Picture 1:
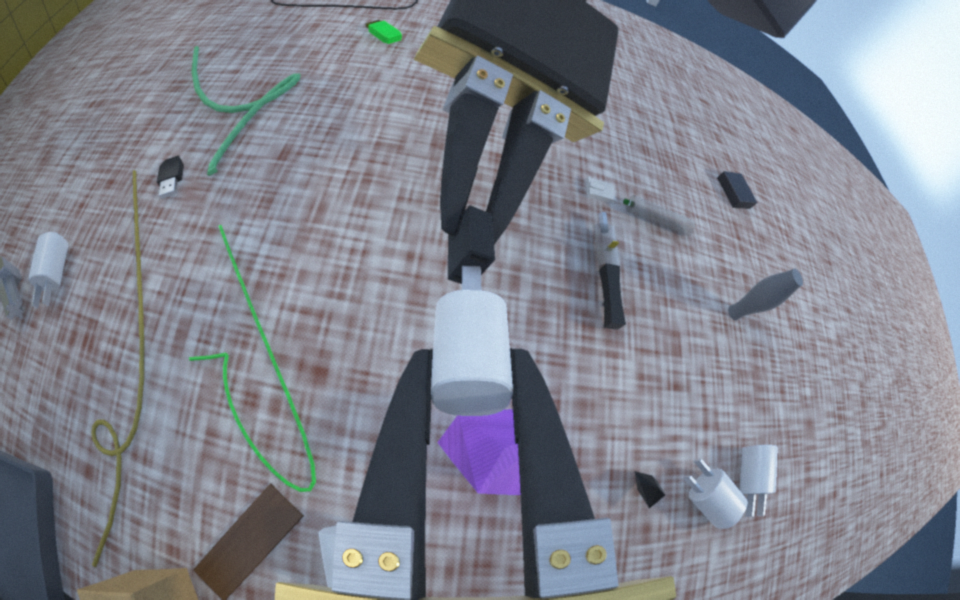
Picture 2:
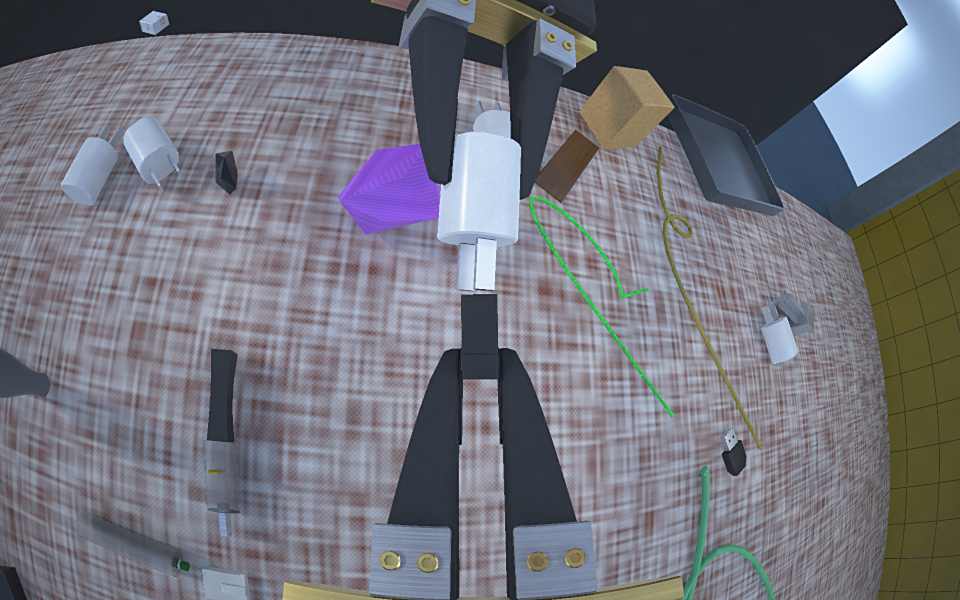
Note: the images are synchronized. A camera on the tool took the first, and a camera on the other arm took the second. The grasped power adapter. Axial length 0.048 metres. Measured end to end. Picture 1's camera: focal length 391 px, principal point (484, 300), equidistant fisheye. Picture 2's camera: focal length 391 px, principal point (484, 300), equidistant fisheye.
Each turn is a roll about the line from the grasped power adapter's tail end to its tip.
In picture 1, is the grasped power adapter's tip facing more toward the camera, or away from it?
away
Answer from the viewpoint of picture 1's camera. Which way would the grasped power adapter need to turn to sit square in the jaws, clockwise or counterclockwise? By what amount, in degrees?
2.7 deg counterclockwise
